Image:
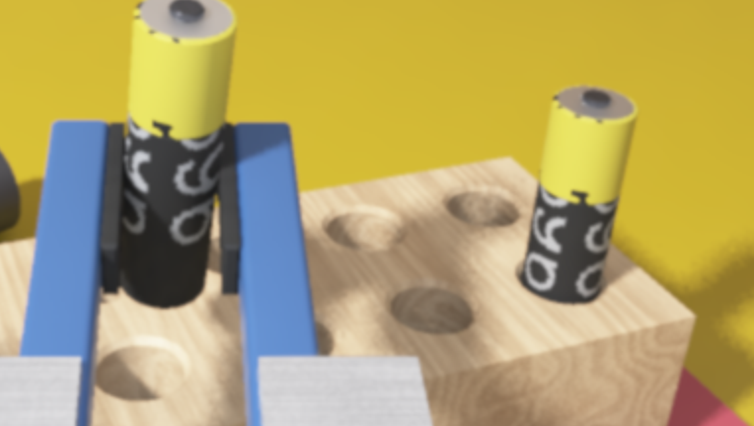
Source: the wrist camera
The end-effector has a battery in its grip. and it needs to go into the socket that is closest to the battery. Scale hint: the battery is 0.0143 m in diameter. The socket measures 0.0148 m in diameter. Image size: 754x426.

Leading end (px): (162, 279)
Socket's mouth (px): (140, 367)
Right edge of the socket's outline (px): (185, 367)
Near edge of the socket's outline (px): (140, 397)
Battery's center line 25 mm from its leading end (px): (173, 157)
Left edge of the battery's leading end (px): (118, 278)
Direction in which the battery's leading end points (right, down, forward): [-0.10, 0.80, 0.59]
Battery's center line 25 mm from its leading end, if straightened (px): (162, 144)
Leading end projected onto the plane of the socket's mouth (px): (161, 353)

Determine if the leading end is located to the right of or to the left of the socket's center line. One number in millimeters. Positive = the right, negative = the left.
+3.5

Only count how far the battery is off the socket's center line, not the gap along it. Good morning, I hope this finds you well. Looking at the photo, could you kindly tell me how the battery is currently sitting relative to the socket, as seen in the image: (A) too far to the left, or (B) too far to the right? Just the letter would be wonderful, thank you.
B

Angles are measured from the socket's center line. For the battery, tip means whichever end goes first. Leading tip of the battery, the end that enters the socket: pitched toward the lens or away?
Away

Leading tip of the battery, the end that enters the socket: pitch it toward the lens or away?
Toward the lens

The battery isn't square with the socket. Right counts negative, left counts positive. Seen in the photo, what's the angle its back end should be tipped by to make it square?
4°

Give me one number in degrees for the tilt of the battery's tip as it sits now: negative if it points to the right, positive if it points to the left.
+4°

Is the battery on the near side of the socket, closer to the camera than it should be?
No

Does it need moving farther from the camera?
No.
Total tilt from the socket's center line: 9°
